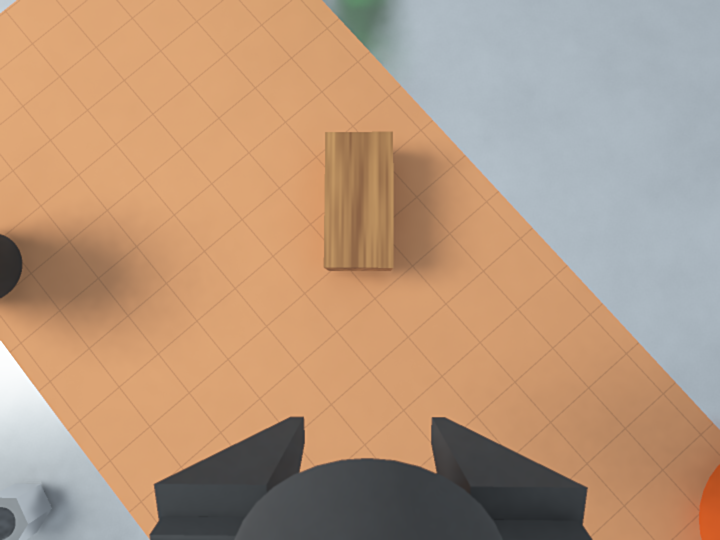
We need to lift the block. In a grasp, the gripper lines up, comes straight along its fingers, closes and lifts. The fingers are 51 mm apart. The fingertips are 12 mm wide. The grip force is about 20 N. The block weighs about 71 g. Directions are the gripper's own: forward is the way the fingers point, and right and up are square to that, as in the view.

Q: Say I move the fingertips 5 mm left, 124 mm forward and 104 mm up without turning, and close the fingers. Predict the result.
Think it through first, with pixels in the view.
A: Open fingertips: [323, 184] and [395, 183]
Their height above the table: 11 mm
Way in: clear.
The fingers overlap it by 21 mm from their tips.
Width at the pads: 44 mm
Once gripped, the pads press on it head-on.
Weight: about 71 g
Center of mass: [359, 204]
The pads can hold that.
Answer: It's held firmly, and lifts cleanly.

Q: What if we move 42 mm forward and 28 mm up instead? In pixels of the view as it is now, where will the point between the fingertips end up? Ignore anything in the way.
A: [367, 326]

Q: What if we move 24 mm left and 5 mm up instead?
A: [308, 417]
